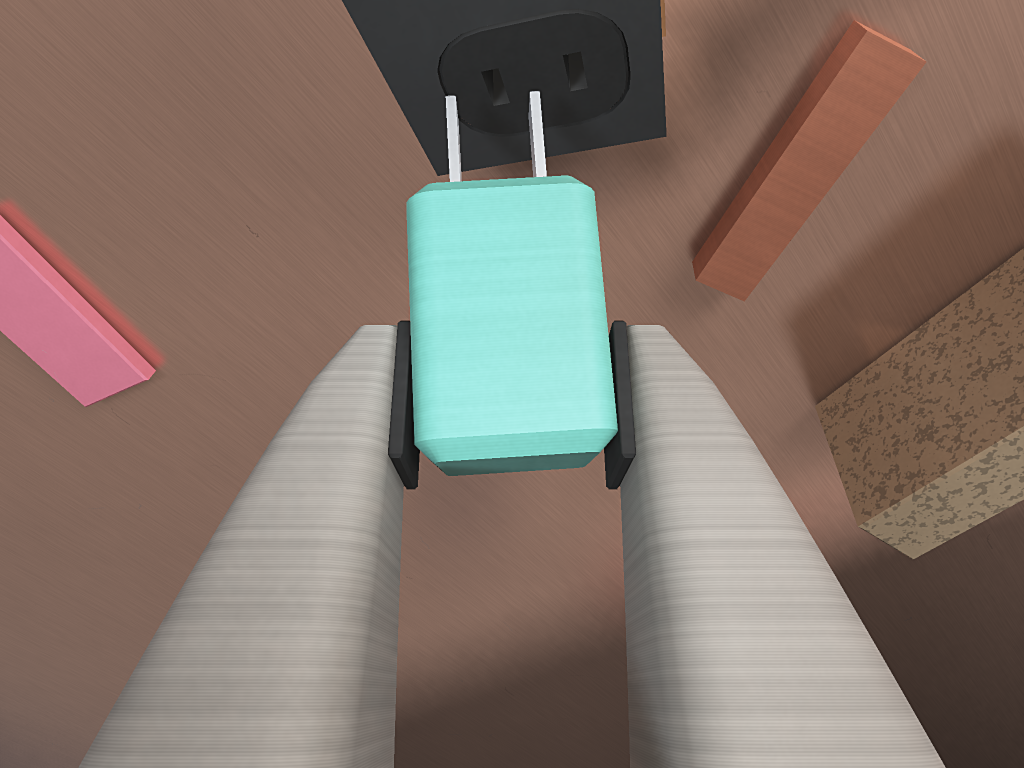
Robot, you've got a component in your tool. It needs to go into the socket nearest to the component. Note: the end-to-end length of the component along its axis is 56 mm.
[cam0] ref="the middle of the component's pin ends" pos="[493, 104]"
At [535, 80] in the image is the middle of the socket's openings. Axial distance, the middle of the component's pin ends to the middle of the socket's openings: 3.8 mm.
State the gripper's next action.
Tilt the component's rear end 2° left and 8° toward the camera, pivoting on its tip. Twist it 14° counterclockwise, as seen from its rear end. Move the component 6.7 mm right and 0.7 mm toward the camera. Then guide it straight in.
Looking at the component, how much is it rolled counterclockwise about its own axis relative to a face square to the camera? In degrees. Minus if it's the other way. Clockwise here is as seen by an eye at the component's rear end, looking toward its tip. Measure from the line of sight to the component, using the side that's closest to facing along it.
-1
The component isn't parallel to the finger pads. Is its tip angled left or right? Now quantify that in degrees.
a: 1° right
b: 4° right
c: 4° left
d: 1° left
c
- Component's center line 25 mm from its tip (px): [502, 254]
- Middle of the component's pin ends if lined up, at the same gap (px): [536, 99]
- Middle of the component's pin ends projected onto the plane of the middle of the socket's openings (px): [492, 85]
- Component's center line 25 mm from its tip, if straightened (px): [495, 244]
